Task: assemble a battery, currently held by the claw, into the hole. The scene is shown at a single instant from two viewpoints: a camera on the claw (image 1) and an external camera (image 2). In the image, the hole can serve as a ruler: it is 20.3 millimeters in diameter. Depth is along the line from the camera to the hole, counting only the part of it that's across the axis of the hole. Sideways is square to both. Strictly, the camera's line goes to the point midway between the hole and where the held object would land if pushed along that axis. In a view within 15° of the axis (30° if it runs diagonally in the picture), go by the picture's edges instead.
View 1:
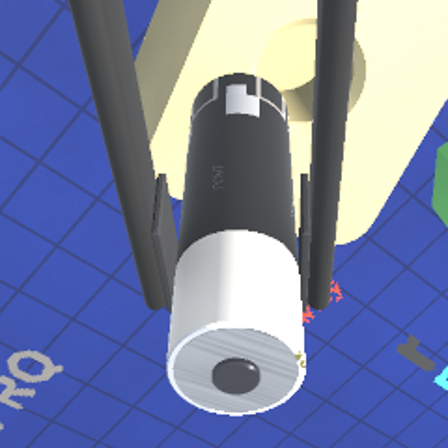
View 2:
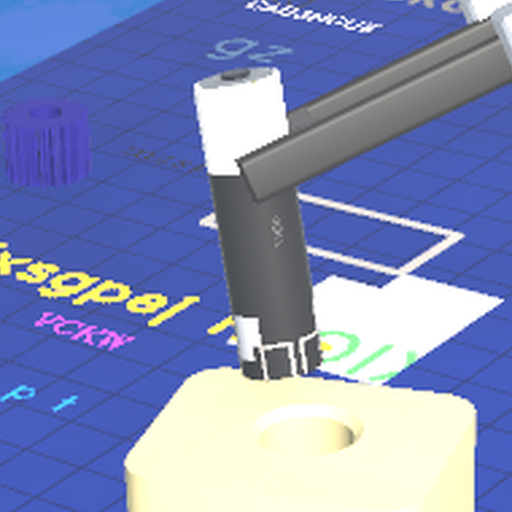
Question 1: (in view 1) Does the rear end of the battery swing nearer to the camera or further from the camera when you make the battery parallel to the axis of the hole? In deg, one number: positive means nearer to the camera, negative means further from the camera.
0.3
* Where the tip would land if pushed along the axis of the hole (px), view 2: [283, 399]
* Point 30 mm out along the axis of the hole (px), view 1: [352, 145]
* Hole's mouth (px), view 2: [307, 429]
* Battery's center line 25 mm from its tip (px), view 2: [265, 258]
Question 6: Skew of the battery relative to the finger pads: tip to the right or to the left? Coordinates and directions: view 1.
Left
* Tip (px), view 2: [282, 368]
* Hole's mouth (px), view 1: [307, 79]
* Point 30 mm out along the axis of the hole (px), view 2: [304, 304]
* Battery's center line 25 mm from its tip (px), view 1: [238, 193]
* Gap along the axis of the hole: 8 mm
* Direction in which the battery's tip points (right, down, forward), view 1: [-0.03, -0.67, 0.75]
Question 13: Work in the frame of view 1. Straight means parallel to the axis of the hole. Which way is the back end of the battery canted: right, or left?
It's canted left.
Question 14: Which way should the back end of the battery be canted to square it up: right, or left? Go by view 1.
It should be canted right.
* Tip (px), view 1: [239, 115]
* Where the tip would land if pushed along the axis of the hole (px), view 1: [232, 100]
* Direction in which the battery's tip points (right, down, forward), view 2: [0.19, 0.92, 0.33]
